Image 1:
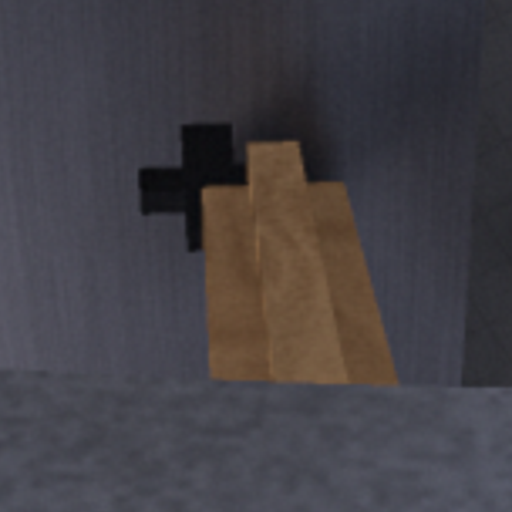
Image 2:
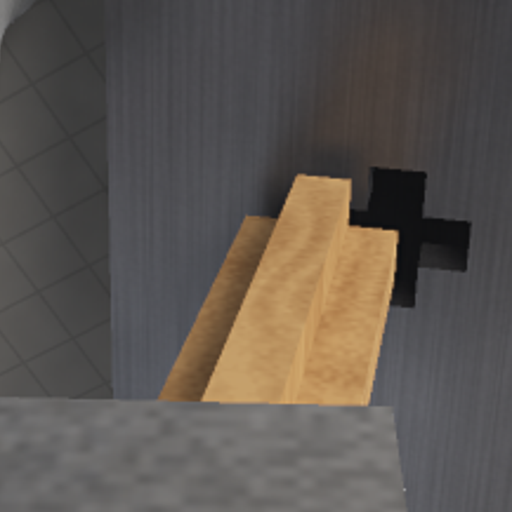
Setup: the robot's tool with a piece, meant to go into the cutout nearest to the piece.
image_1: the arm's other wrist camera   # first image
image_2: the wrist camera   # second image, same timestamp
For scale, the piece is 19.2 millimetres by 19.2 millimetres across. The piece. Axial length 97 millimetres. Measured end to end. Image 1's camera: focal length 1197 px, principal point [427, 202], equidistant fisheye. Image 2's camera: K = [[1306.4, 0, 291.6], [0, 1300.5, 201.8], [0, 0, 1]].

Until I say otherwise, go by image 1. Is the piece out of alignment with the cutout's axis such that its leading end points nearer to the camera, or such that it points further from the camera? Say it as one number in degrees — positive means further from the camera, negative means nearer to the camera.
-1.2
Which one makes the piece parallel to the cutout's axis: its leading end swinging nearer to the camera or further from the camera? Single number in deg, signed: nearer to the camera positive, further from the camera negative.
-1.2
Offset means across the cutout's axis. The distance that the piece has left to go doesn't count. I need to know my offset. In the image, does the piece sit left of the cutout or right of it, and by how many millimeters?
Right of it, 8.6 mm
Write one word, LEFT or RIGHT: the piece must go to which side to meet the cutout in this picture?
LEFT
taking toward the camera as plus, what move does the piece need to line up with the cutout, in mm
+1.0 mm
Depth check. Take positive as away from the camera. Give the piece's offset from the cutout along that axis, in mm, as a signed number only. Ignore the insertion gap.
+1.0
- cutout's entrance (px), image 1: [209, 188]
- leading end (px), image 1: [273, 204]
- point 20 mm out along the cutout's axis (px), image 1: [212, 257]
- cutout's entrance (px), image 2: [392, 239]
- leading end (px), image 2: [321, 244]
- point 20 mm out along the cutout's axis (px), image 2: [376, 314]
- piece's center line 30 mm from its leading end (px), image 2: [281, 363]
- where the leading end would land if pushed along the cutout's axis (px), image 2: [326, 228]
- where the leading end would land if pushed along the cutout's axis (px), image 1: [271, 189]
